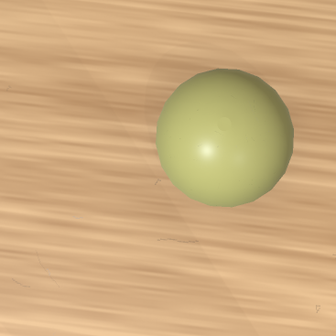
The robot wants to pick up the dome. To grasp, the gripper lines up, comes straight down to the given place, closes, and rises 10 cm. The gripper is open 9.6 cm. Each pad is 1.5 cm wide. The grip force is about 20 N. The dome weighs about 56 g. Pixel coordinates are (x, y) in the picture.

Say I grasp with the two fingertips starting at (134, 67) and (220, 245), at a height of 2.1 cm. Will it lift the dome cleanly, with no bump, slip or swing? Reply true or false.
false
